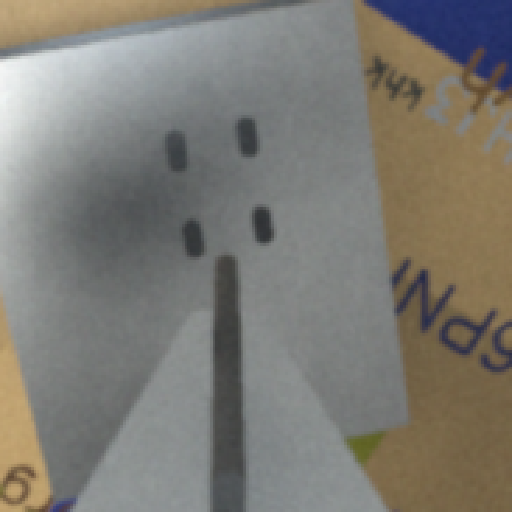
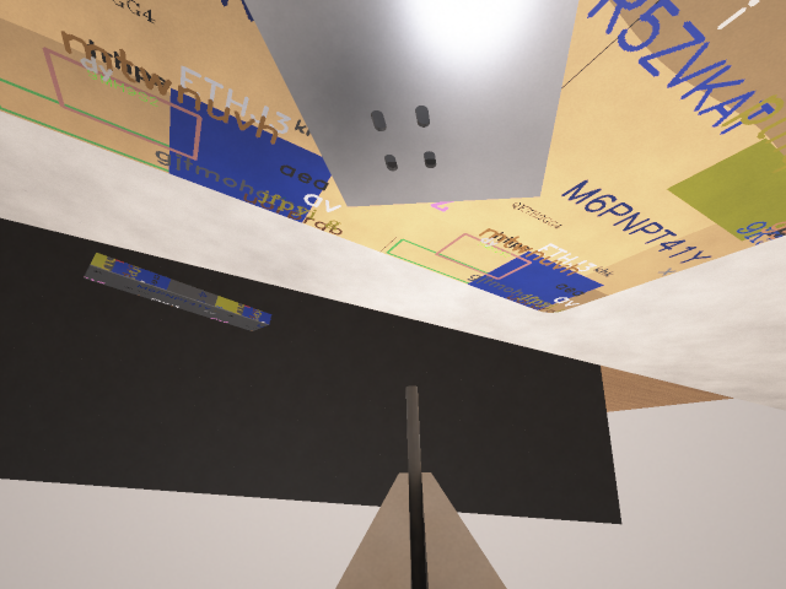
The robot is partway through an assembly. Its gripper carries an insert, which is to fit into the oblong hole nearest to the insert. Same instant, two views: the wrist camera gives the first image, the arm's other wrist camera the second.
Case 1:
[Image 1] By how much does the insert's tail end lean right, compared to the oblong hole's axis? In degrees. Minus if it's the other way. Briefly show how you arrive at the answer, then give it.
Leading end at (226, 280)
50 mm back along its center line: (228, 454)
If it were straight, that would be at (288, 441)
The difference has a component of 60.0 px left
At about 10.26 px/mm, that's 60.0 / 10.26 = 5.8 mm
Its tail end leans asin(5.8 / 50) = 7° that way, so its leading end points right
=> -7

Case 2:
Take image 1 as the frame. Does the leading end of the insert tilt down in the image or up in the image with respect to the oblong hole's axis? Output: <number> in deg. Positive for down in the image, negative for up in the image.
-1

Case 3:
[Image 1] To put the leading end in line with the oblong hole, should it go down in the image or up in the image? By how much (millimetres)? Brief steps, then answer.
Leading end at (226, 280), oblong hole at (176, 151)
Gap along the axis ≈ 85.0 mm
Pushed straight in, it lands at (177, 151)
Its miss has a component of 0.8 px down in the image
Scale that way ≈ 4.76 px/mm
Offset = 0.8 / 4.76 = 0.2 mm
=> Up, 0.2 mm
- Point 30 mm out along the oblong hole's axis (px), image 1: (189, 185)
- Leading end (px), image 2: (411, 389)
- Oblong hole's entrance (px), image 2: (430, 160)
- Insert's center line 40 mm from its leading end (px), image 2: (418, 563)
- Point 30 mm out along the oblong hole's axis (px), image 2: (424, 226)
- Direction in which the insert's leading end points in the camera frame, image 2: [-0.02, -0.89, 0.46]
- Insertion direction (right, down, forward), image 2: [0.10, -0.90, 0.43]
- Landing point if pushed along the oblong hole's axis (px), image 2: (429, 159)

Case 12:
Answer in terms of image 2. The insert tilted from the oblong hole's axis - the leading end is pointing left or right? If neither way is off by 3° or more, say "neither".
Left

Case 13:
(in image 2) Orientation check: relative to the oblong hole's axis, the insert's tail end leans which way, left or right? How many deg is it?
Right, 7°
